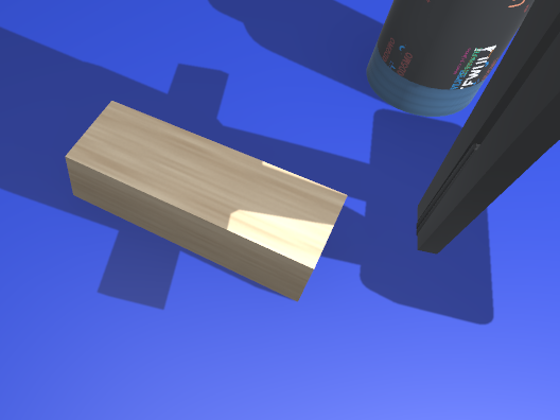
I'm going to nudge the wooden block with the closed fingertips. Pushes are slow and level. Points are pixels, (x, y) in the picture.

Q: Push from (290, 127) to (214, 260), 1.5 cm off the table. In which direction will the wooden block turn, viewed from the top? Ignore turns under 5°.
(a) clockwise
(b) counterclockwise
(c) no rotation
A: a
